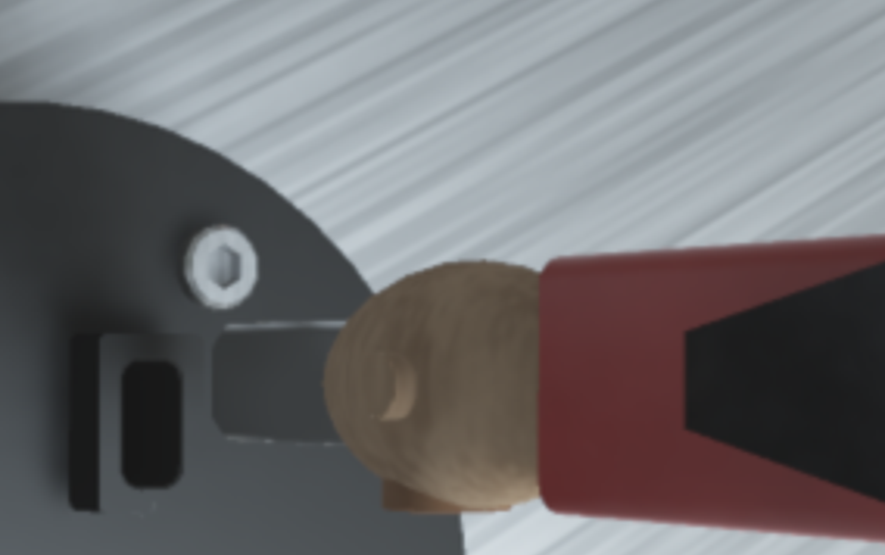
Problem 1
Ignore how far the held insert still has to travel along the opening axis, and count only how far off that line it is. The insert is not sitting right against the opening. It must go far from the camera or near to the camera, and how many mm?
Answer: Near to the camera, by 2.6 mm.
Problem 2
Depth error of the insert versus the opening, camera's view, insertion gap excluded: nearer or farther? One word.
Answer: farther
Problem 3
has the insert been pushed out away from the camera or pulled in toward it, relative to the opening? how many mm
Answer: pushed out away from the camera, 2.6 mm
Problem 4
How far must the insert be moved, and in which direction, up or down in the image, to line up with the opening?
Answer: 2.8 mm down
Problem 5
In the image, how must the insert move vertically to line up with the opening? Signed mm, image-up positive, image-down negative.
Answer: -2.8 mm
